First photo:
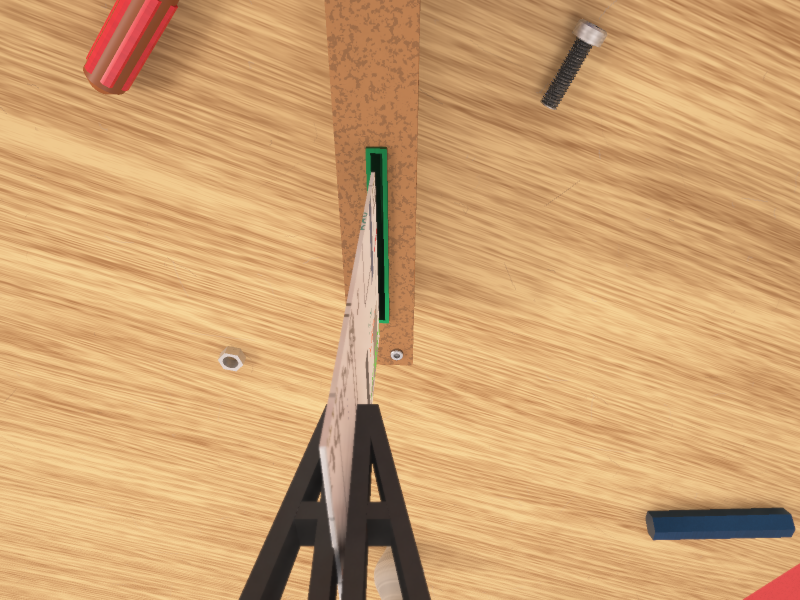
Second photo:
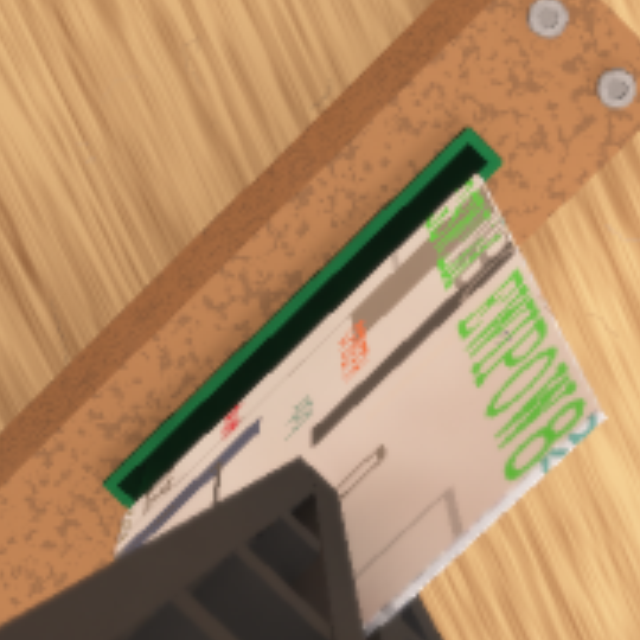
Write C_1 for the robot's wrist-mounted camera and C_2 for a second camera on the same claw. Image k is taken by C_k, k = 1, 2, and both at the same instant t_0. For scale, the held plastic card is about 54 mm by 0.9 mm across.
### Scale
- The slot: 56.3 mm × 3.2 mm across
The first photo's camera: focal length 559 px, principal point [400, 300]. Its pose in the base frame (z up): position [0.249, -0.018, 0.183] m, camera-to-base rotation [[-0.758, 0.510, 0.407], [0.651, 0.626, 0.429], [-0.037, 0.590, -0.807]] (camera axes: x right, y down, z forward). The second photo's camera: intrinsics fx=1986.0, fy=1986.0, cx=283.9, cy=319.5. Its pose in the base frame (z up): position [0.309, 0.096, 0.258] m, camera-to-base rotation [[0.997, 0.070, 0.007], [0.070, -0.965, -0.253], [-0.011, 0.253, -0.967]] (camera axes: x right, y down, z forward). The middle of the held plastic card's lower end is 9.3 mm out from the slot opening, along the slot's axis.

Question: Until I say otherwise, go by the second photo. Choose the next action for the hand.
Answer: It's lined up and straight, so slide it straight in.
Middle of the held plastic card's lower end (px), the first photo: [375, 262]
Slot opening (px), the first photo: [378, 245]
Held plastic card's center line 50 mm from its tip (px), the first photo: [358, 391]
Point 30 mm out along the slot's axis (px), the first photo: [370, 306]
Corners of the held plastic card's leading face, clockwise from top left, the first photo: [371, 177], [375, 177], [379, 331], [376, 331]
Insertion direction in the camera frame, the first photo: [0.04, -0.59, 0.81]
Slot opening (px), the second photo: [298, 327]
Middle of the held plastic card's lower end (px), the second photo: [299, 350]
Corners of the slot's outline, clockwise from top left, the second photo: [116, 485], [468, 142], [489, 162], [136, 503]
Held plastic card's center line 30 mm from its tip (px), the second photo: [300, 434]
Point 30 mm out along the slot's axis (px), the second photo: [297, 406]
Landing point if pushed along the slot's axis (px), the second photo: [299, 328]
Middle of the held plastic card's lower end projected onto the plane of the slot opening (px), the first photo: [378, 245]
